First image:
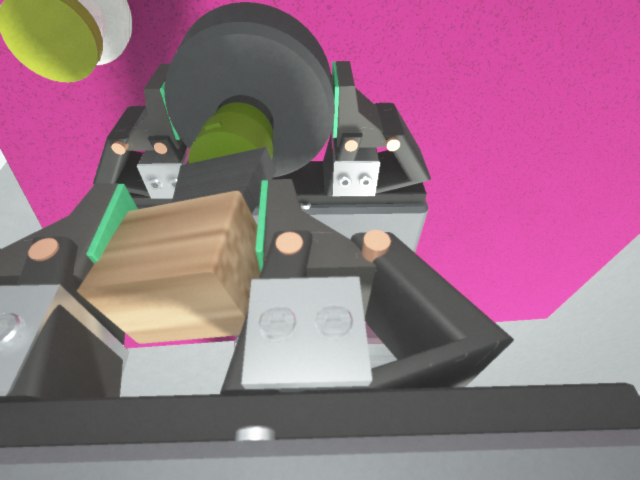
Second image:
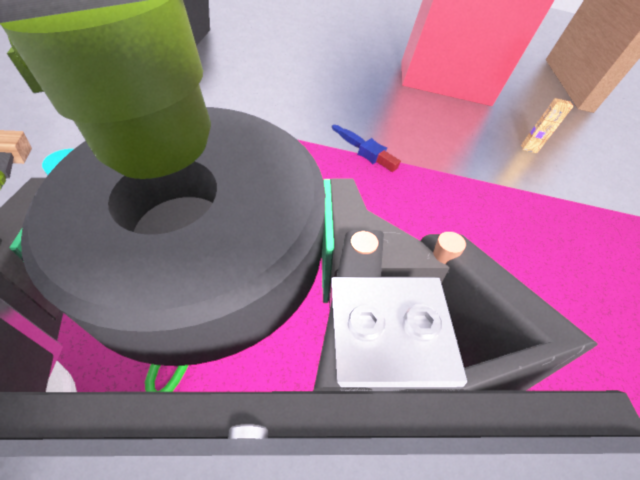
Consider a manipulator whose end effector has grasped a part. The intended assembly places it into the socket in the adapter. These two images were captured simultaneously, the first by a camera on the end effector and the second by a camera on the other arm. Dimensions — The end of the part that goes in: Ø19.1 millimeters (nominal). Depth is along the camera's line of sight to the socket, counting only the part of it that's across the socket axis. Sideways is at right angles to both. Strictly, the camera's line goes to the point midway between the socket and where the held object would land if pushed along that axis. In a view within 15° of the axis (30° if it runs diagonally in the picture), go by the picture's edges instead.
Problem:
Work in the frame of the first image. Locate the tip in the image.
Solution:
(244, 127)

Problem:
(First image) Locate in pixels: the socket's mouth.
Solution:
(244, 122)

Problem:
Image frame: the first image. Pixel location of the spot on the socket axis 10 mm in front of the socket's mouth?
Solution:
(241, 140)

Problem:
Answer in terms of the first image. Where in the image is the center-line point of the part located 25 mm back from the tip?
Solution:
(225, 174)

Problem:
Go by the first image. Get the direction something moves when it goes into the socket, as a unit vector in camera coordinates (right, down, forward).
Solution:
[-0.02, -0.76, 0.65]

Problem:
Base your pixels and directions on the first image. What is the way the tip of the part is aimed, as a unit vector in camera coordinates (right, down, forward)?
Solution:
[0.07, -0.71, 0.70]

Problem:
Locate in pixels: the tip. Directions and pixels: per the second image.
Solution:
(160, 148)

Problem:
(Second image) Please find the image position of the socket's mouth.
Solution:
(163, 192)

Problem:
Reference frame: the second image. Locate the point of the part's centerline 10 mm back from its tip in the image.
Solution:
(135, 93)

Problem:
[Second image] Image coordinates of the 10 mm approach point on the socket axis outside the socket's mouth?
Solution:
(144, 149)

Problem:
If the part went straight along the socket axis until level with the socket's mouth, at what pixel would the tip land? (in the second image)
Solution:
(173, 181)

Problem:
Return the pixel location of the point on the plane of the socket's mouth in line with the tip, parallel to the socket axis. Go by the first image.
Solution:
(246, 114)

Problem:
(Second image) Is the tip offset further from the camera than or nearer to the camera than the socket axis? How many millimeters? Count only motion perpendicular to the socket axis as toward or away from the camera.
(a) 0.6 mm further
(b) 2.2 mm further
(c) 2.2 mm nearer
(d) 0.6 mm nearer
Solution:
b

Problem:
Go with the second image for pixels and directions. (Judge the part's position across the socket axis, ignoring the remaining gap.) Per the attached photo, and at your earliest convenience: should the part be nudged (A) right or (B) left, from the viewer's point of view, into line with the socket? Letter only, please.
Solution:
B

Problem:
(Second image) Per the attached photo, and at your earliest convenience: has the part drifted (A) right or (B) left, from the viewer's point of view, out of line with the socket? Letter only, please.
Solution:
A

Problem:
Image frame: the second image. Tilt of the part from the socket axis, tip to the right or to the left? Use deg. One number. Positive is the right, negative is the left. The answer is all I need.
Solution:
2

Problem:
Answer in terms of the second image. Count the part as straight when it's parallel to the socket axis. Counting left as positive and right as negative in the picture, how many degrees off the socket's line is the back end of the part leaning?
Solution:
2°

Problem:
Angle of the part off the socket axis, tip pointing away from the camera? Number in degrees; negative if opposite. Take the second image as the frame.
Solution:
-6

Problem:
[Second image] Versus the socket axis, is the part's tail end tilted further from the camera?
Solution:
yes
